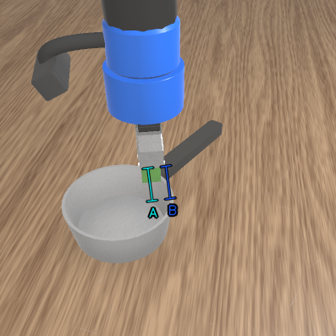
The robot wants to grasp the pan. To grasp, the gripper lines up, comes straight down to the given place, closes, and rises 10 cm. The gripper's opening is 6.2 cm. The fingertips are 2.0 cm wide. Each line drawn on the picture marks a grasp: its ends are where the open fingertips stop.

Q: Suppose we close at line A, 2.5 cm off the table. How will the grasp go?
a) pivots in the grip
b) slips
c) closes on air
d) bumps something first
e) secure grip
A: a
